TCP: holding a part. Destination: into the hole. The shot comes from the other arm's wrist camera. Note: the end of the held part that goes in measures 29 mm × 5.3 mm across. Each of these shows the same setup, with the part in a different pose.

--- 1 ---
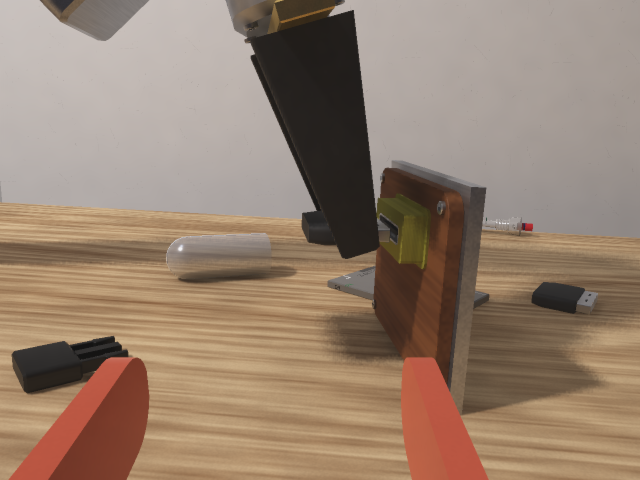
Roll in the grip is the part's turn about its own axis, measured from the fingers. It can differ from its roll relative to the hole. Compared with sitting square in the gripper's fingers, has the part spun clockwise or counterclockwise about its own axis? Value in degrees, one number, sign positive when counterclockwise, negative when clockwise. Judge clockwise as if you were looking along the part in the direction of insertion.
0
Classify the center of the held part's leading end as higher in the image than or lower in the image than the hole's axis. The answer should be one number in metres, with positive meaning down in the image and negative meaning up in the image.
0.0000
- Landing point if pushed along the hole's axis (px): x=388, y=228
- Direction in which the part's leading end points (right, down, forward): [0.99, 0.01, 0.13]

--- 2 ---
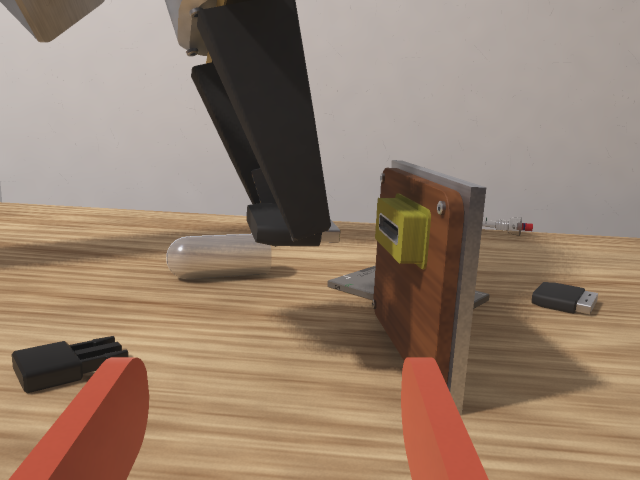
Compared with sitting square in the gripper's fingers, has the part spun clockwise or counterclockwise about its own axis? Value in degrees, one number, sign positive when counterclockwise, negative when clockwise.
-23
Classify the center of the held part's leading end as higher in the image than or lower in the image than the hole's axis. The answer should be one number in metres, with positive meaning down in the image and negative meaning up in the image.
-0.0010
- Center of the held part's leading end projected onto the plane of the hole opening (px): x=389, y=225
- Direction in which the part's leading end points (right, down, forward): [0.96, 0.02, 0.27]
